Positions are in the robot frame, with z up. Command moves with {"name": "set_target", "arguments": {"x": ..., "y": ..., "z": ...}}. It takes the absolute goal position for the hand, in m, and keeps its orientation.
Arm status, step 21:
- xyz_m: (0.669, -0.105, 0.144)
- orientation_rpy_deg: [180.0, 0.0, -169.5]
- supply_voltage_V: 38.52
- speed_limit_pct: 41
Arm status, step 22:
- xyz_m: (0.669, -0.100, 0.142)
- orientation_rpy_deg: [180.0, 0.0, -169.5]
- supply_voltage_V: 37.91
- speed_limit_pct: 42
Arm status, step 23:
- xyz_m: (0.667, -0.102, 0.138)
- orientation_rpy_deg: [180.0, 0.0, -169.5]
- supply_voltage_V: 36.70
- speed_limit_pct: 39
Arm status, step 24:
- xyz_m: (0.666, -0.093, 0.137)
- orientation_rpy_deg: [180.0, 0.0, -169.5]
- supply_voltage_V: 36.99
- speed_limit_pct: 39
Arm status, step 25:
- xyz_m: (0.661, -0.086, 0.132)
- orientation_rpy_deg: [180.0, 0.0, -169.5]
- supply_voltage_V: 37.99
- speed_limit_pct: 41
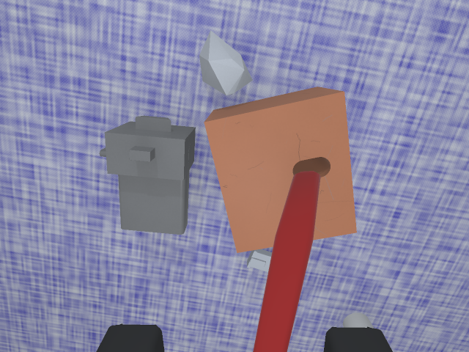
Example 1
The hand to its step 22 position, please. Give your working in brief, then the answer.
Now at (0.661, -0.086, 0.132)
Move by (0.008, -0.014, 0.010)
x: 0.661 + 0.008 = 0.669
y: -0.086 - 0.014 = -0.100
z: 0.132 + 0.010 = 0.142
Answer: {"name": "set_target", "arguments": {"x": 0.669, "y": -0.100, "z": 0.142}}
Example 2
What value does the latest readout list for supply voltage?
37.99 V
